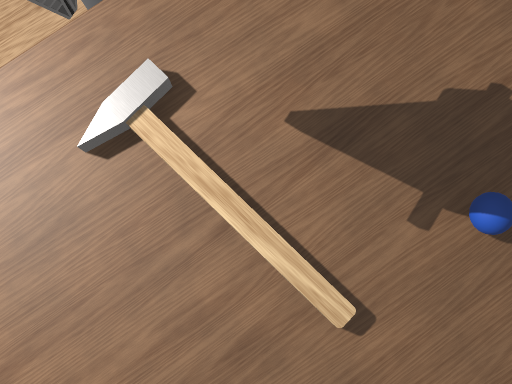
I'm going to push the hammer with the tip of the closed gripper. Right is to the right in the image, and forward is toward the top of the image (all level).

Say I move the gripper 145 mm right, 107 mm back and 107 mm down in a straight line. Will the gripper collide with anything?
No
